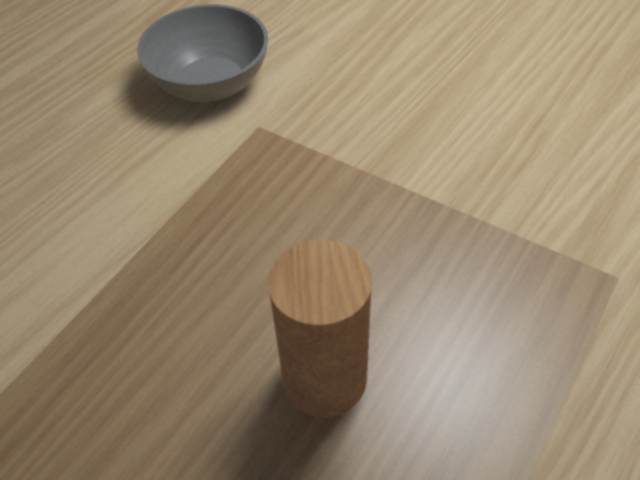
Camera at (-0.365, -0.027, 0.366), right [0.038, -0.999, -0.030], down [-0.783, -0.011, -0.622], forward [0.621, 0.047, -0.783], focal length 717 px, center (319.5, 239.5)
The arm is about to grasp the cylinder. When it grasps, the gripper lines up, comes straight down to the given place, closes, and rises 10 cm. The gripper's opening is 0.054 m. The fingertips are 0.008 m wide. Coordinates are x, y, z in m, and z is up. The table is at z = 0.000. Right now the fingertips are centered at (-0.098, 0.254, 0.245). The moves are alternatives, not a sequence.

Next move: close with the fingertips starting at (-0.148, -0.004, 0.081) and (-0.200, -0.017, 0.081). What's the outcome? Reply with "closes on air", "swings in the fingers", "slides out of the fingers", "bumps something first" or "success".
success

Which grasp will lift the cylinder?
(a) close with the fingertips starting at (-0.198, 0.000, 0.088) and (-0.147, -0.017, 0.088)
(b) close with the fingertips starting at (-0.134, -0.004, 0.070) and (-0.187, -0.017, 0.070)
(a)

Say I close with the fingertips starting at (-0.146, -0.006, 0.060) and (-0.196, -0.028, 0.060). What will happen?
It's held firmly, and lifts cleanly.

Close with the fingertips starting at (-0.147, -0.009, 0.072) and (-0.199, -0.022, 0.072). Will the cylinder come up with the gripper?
Yes.
